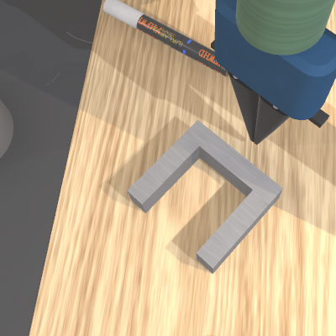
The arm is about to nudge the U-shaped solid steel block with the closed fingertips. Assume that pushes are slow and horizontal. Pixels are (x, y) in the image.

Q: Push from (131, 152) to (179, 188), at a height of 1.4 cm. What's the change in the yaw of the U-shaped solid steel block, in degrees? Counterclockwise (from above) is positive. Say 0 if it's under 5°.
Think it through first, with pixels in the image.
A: In the image, it goes mostly right.
The center of mass is at (211, 187).
The push's line passes below the center of mass.
Pushing right, below the center of mass, turns it counterclockwise.
Answer: 11
